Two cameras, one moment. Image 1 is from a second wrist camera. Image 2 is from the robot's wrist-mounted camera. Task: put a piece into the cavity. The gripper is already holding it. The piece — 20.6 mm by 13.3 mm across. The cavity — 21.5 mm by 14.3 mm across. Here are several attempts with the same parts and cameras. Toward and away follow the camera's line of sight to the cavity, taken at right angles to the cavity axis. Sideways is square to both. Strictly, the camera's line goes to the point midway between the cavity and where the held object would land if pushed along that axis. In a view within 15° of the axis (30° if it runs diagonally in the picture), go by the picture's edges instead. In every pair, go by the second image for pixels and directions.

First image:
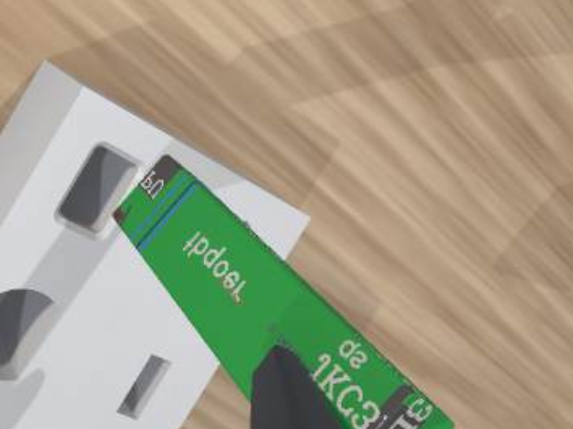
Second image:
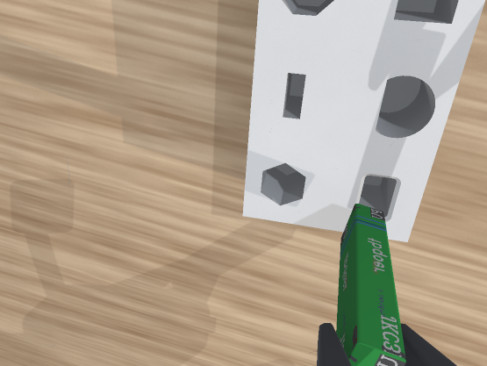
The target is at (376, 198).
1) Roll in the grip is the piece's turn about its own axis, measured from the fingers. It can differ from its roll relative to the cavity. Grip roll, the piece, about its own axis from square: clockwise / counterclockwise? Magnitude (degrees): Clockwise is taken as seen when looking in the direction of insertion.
12° clockwise

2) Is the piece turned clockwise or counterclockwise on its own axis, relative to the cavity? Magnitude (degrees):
9° clockwise

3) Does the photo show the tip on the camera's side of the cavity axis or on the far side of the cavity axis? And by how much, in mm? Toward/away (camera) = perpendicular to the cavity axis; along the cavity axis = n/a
5.1 mm to the far side

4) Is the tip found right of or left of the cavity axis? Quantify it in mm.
8.1 mm left
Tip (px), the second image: (361, 226)
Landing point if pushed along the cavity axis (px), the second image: (360, 209)

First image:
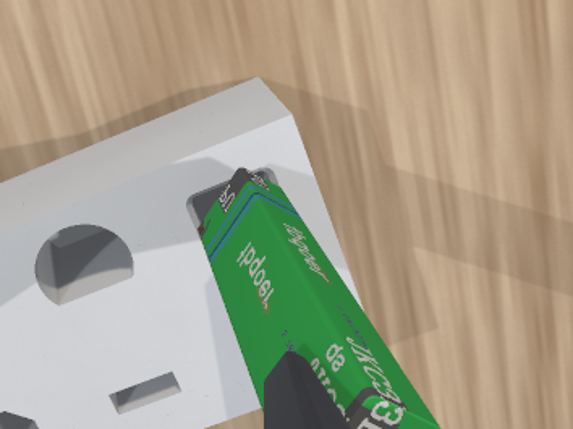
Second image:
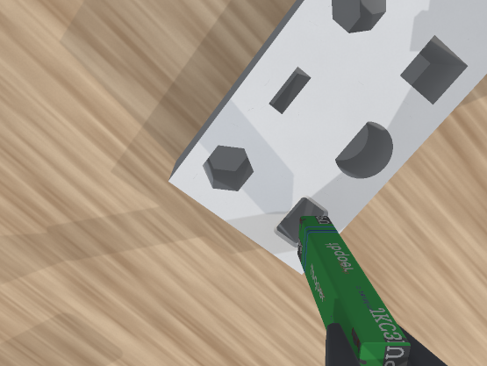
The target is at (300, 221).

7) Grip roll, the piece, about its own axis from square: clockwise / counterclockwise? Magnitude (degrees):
0°

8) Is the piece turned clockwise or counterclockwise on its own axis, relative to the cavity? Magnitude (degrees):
37° counterclockwise

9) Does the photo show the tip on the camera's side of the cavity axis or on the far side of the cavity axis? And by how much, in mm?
4.3 mm to the far side

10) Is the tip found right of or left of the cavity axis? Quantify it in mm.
2.1 mm right
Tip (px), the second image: (312, 236)
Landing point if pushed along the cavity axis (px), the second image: (308, 227)

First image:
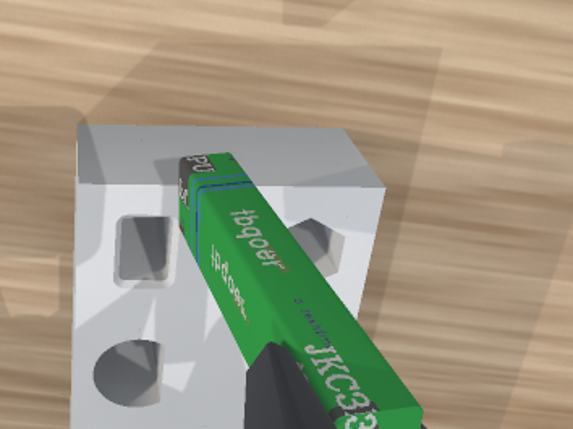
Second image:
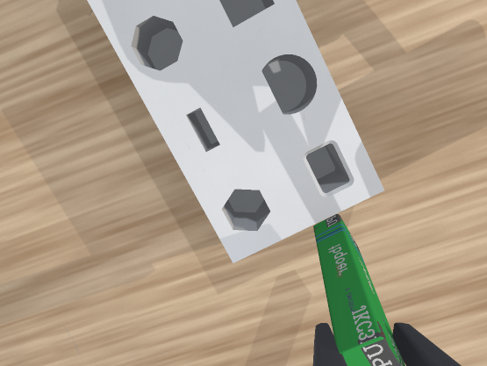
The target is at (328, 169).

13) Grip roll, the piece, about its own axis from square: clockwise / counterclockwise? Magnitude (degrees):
32° counterclockwise

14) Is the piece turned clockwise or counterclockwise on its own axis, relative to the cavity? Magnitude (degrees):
4° counterclockwise

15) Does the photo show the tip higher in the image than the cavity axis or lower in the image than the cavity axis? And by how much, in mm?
29.9 mm lower

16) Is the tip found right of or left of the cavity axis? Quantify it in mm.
2.4 mm right
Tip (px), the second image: (335, 237)
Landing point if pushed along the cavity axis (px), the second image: (330, 228)

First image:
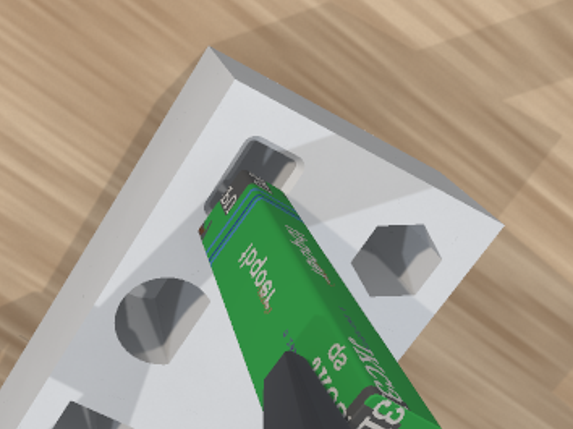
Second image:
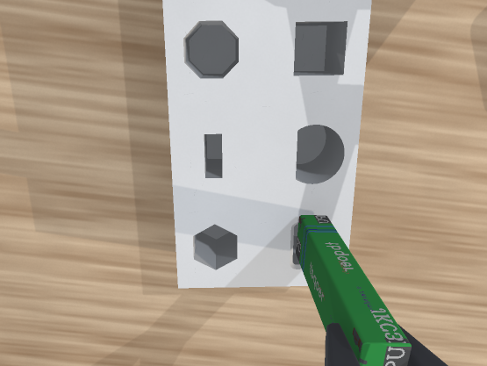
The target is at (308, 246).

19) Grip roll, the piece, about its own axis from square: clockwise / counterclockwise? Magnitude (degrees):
2° clockwise

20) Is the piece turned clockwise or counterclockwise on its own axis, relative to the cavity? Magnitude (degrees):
3° clockwise

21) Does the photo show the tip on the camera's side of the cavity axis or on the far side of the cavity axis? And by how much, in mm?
5.9 mm to the camera's side

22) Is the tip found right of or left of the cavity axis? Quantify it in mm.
3.2 mm right
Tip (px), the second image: (311, 235)
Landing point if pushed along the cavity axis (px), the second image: (310, 233)

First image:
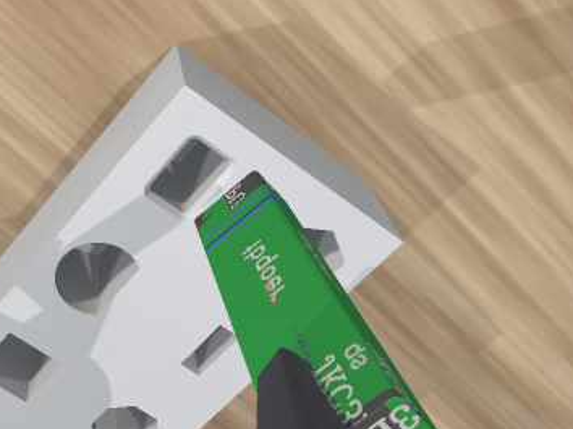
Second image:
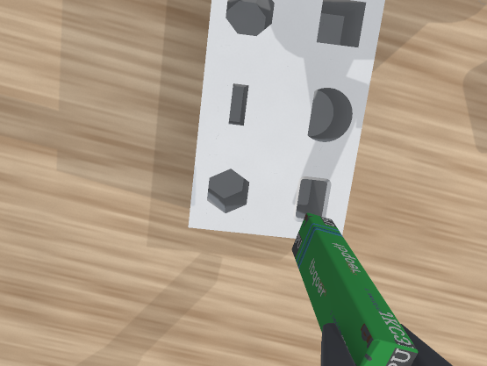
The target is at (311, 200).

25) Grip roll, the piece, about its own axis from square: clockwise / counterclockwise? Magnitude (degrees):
17° clockwise

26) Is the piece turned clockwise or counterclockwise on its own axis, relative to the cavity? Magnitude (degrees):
10° clockwise

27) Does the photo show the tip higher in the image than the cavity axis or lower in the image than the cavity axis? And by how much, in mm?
9.9 mm lower

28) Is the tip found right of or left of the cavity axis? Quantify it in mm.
6.2 mm left
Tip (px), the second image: (311, 235)
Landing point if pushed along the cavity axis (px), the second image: (299, 218)

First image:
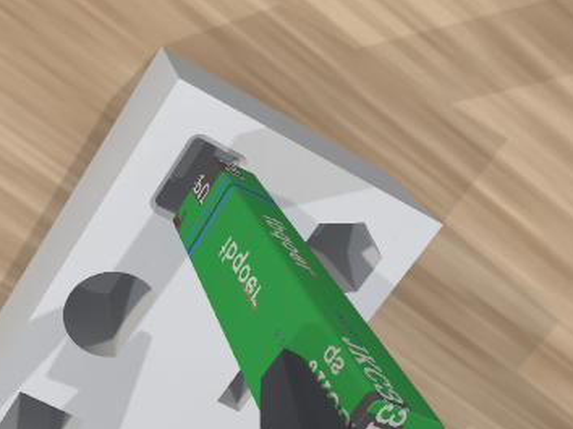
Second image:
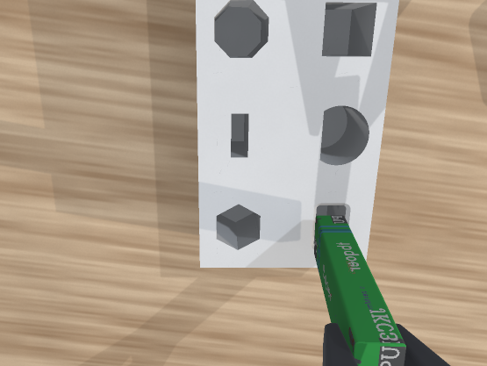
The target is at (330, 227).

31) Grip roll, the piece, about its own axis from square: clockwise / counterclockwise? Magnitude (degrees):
2° counterclockwise

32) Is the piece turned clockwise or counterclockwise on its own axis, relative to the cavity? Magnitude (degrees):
2° counterclockwise

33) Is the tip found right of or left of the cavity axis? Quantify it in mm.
2.5 mm left
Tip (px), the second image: (329, 235)
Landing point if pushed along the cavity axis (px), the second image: (325, 228)
